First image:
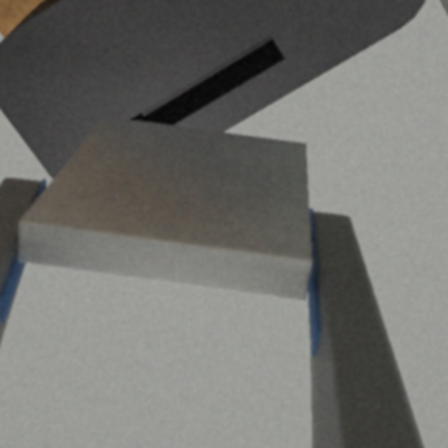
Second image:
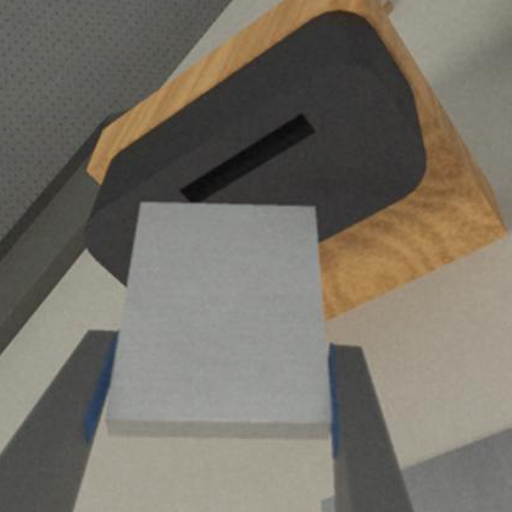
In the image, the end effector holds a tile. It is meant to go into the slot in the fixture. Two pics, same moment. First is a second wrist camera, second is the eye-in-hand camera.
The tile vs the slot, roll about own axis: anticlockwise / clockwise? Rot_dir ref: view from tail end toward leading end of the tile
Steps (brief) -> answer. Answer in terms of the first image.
Across its leading end, its midline runs from (103, 130) to (304, 157)
Matched to the slot, that would run from (119, 192) to (290, 93)
So it's rolled about 39° clockwise
Final answer: clockwise

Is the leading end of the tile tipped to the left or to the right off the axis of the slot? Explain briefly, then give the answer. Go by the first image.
Leading end at (203, 144)
50 mm back along its center line: (171, 236)
If it were straight, that would be at (188, 262)
The difference has a component of 20.8 px to the left
At about 6.84 px/mm, that's 20.8 / 6.84 = 3.0 mm
Its tail end leans asin(3.0 / 50) = 3° that way, so its leading end points to the right
Final answer: right

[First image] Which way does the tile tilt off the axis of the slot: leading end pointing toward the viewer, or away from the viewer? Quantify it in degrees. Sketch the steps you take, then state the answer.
If it were straight, the tile would be seen about 20° from end-on
It's seen about 17° from end-on
Its tail end leans 20 - 17 = 3° toward the viewer, so its leading end points away from the viewer
Final answer: away, 3°

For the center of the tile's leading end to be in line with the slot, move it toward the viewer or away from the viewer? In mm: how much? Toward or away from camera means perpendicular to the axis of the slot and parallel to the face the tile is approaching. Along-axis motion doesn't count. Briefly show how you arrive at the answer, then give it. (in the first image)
The first image: leading end at (203, 144), slot at (200, 93)
The second image: leading end at (228, 213), slot at (245, 162)
Let g be the gap along the axis, d the offset away from the first image's camera, and s the offset to the right in the first image
s ≈ 2.2 mm
In the first image it looks 9.7 mm out along the axis: 0.3 g + 0.95 d - 0.02 s = 9.7
In the second image it looks 12.3 mm out along the axis: 0.53 g - 0.85 d + 0.05 s = 12.3
Solving: g = 26.2 mm, d = 2.0 mm
Final answer: toward, 2.0 mm

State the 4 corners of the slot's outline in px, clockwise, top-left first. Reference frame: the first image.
(117, 126), (270, 34), (285, 59), (133, 149)

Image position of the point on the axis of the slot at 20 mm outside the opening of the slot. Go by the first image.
(195, 122)

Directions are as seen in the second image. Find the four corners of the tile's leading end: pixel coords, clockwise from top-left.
(141, 201), (315, 206), (312, 225), (143, 221)

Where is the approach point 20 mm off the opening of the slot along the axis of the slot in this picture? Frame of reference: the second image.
(239, 206)

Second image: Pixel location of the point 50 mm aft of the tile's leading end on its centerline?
(221, 387)

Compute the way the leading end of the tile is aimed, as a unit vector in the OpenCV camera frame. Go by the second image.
[-0.01, -0.74, 0.67]

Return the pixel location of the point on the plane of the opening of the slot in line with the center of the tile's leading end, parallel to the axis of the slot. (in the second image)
(237, 154)

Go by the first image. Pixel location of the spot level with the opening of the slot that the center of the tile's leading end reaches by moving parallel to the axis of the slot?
(208, 103)

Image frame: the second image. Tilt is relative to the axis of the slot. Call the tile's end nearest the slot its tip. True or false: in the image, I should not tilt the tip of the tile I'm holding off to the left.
True

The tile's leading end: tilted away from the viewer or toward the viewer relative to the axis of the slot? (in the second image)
toward

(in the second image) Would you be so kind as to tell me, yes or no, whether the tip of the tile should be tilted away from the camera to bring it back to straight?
Yes
